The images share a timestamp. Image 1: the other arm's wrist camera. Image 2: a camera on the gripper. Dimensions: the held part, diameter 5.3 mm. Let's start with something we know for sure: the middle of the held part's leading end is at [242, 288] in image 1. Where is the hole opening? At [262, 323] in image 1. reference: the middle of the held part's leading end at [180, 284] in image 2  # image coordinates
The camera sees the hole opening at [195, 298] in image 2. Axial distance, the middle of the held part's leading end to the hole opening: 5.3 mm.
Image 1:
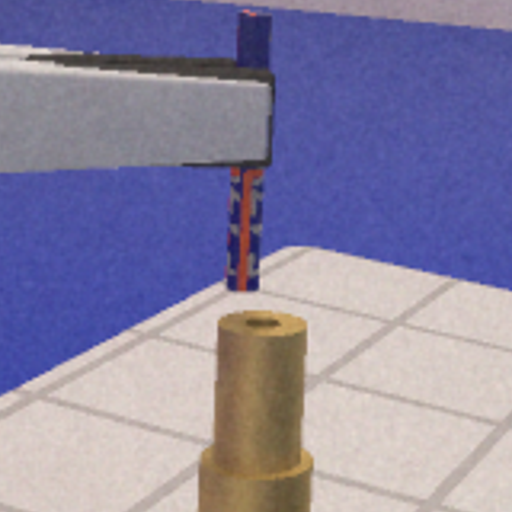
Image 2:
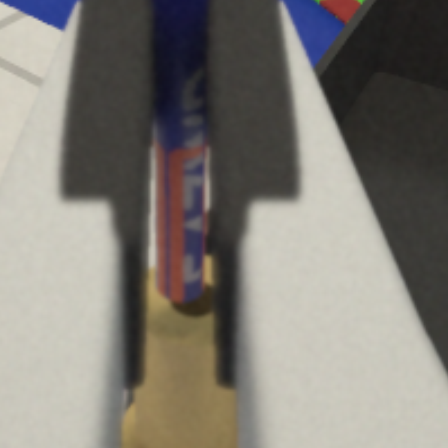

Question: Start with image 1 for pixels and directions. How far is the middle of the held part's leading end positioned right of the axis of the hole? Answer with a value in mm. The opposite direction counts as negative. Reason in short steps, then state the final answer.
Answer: Tip at [242, 288], hole at [262, 323]
Gap along the axis ≈ 5.3 mm
Pushed straight in, it lands at [240, 320]
Its miss has a component of 22.3 px left
Scale that way ≈ 6.3 px/mm
Offset = 22.3 / 6.3 = 3.5 mm
Answer: -3.5
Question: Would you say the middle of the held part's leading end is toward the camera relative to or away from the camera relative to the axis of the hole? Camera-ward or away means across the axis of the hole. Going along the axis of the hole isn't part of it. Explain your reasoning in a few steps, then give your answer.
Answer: Image 1: tip at [242, 288], hole at [262, 323]
Image 2: tip at [180, 284], hole at [195, 298]
Let g be the gap along the axis, d the offset away from image 1's camera, and s the offset to the right in image 1
s ≈ -3.5 mm
In image 1 it looks 5.3 mm out along the axis: 0.96 g + 0.28 d = 5.3
In image 2 it looks -1.6 mm across the axis (right is positive): -0.99 d + 0.16 s = -1.6
Solving: g = 5.2 mm, d = 1.1 mm
Answer: Away
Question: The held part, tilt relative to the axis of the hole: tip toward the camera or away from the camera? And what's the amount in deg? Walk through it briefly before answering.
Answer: If it were straight, the held part would be seen about 75° from end-on
It's seen about 75° from end-on
Its back end leans 75 - 75 = 0°
Answer: 0°
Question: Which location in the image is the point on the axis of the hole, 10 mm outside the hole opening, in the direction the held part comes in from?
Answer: [265, 262]
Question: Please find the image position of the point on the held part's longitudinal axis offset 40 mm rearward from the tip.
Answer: [254, 37]
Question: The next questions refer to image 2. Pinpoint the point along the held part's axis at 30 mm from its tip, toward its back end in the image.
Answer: [180, 44]
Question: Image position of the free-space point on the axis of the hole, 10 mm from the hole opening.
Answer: [195, 230]
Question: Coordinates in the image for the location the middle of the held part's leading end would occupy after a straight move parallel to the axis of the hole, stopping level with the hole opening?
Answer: [180, 320]
